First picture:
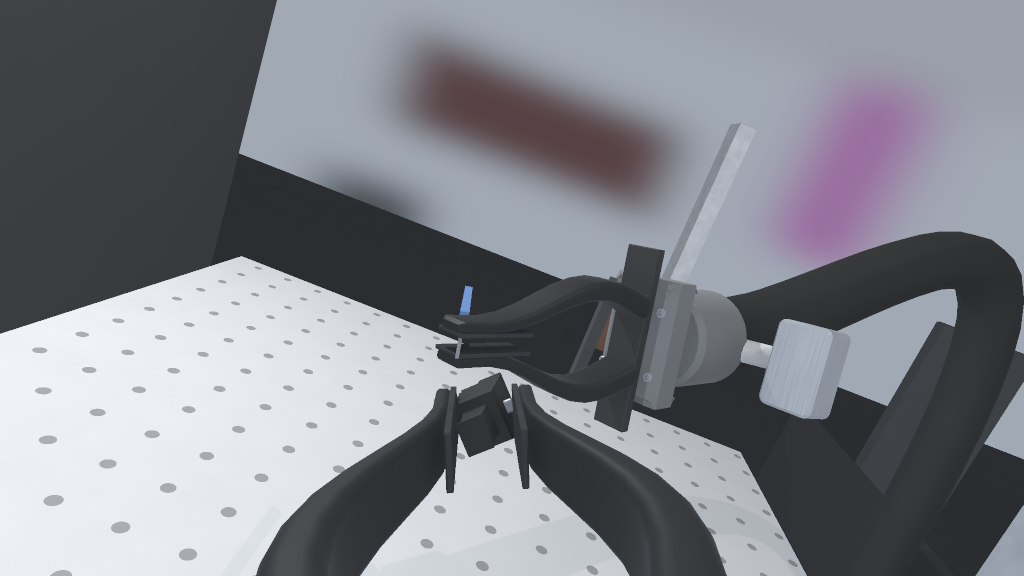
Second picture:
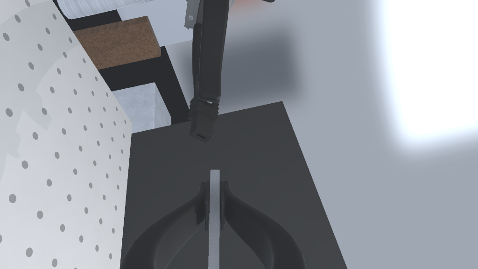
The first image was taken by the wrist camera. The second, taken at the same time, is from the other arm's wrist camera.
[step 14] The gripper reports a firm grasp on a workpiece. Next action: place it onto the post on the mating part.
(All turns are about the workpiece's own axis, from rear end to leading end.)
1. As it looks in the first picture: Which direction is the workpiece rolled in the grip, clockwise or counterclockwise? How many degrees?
counterclockwise, 21 deg
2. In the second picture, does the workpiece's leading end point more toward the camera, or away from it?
toward
